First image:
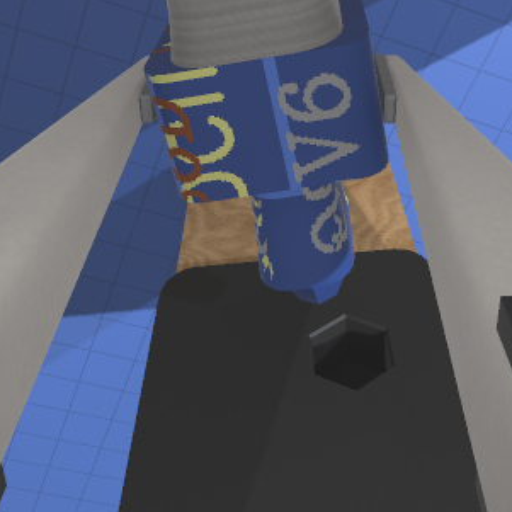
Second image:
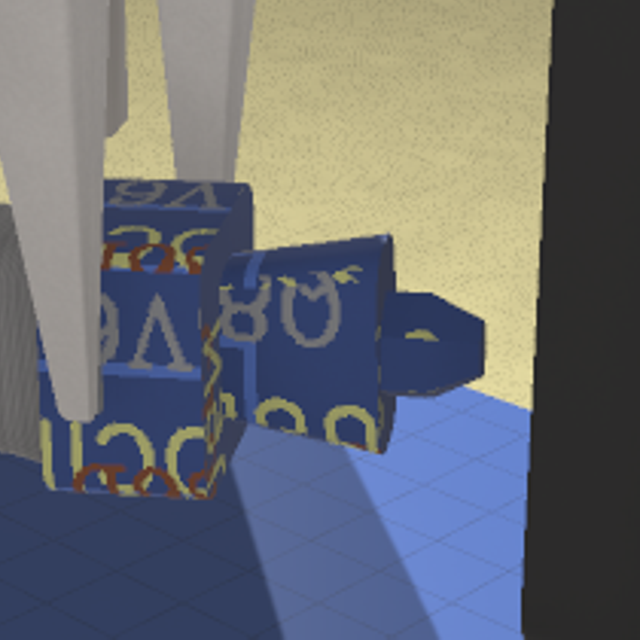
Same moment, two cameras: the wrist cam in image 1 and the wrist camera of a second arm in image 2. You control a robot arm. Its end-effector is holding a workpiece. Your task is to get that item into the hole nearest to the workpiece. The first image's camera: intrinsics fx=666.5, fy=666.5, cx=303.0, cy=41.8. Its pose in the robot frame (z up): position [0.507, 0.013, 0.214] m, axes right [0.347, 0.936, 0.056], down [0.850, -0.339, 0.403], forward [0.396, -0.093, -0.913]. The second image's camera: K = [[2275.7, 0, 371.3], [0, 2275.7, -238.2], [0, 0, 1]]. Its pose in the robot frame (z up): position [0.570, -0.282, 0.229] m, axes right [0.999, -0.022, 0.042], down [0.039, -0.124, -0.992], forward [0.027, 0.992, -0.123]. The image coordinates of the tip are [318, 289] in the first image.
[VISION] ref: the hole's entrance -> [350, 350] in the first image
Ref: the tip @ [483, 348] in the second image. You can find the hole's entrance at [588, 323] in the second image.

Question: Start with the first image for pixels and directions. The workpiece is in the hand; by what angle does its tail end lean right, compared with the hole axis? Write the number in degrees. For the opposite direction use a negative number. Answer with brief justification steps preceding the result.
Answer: Tip at [318, 289]
50 mm back along its center line: [263, 34]
If it were straight, that would be at [299, 36]
The difference has a component of 36.4 px left
At about 6.57 px/mm, that's 36.4 / 6.57 = 5.5 mm
Its tail end leans asin(5.5 / 50) = 6° that way, so its tip points right
Answer: -6
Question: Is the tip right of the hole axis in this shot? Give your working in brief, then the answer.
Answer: Tip at [318, 289], hole at [350, 350]
Gap along the axis ≈ 12.2 mm
Pushed straight in, it lands at [322, 338]
Its miss has a component of 27.8 px left
Scale that way ≈ 5.37 px/mm
Offset = 27.8 / 5.37 = 5.2 mm
Answer: No
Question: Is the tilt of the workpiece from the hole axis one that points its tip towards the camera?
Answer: Yes
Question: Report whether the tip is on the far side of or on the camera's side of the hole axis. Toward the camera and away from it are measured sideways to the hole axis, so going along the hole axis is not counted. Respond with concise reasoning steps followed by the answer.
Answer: The first image: tip at [318, 289], hole at [350, 350]
The second image: tip at [483, 348], hole at [588, 323]
Let g be the gap along the axis, d the offset away from the first image's camera, and s the offset to the right in the first image
s ≈ -5.2 mm
In the first image it looks 10.1 mm out along the axis: 0.66 g + 0.75 d + 0.02 s = 10.1
In the second image it looks 12.6 mm out along the axis: 0.99 g - 0.06 d - 0.13 s = 12.6
Solving: g = 12.2 mm, d = 2.9 mm
Answer: Far side
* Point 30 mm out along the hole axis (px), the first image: [343, 219]
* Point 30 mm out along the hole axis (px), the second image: [357, 291]
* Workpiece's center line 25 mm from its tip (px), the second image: [286, 338]
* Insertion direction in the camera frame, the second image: [0.96, 0.07, -0.26]
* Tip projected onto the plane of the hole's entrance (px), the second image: [580, 361]
